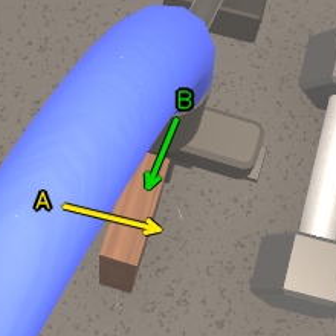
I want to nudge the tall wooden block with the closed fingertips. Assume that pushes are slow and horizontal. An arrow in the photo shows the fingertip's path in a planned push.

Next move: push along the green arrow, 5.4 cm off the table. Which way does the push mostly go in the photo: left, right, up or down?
down

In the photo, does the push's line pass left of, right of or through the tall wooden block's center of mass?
Through it

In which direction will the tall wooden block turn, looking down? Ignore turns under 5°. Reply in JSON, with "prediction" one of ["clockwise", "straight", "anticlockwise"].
{"prediction": "straight"}
